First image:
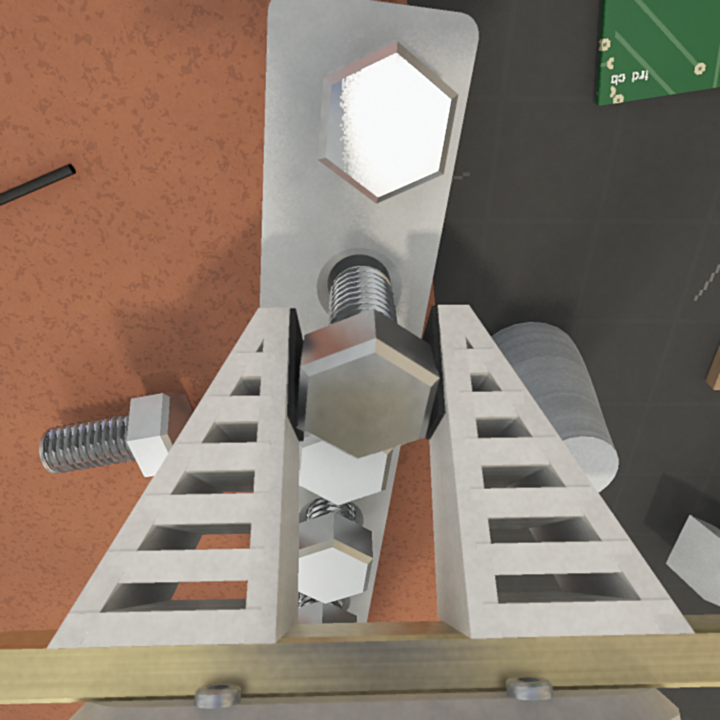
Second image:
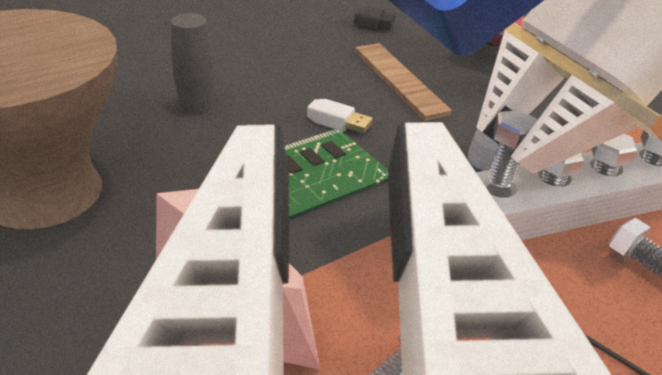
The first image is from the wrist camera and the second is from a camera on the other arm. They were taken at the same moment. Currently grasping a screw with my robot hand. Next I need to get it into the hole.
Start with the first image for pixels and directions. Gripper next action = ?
Swing the screw's rear end 4 degrees nearer to the camera, pivoting on its leading end. Move the screw 0.7 mm further from the camera. Then guide it straight in.
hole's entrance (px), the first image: [359, 288]
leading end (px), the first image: [361, 293]
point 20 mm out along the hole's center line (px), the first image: [361, 337]
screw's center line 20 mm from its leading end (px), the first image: [363, 352]
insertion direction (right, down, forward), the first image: [-0.02, -0.51, 0.86]
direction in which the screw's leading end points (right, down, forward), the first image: [-0.02, -0.57, 0.82]
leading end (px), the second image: [500, 180]
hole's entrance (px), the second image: [500, 187]
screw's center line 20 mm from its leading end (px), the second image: [511, 145]
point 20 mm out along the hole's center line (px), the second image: [508, 153]
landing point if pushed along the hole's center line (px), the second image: [498, 187]
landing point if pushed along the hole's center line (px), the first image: [361, 285]
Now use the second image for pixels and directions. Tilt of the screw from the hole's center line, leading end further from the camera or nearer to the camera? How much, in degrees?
nearer, 3 degrees
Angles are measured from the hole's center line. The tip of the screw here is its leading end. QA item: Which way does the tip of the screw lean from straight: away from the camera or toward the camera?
The tip leans 3° toward the camera.
